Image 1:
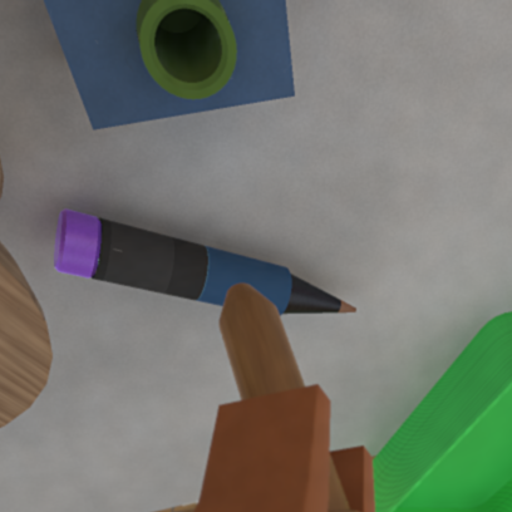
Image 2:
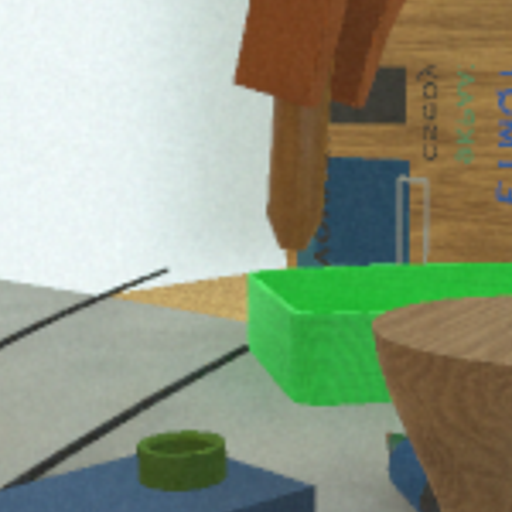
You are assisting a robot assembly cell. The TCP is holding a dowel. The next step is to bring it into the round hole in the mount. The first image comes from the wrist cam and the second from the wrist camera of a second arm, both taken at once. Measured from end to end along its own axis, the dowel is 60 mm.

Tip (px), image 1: (240, 293)
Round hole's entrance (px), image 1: (189, 49)
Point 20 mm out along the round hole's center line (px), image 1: (204, 98)
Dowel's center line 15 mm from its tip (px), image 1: (259, 351)
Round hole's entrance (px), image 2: (181, 442)
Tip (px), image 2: (292, 250)
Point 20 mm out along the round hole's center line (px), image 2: (176, 346)
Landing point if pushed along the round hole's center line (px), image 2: (295, 417)
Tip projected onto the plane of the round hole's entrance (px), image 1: (212, 191)
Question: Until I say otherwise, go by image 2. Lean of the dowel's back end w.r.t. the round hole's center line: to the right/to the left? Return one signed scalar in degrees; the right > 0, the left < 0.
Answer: +4
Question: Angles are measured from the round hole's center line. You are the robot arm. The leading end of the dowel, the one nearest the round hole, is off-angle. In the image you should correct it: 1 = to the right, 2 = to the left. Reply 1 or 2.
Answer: 1
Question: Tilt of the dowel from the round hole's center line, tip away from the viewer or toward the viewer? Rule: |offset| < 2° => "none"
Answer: Toward
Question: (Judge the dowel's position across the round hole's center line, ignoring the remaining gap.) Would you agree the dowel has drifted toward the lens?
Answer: No
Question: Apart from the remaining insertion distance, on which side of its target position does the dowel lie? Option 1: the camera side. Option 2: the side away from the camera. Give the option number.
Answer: 2
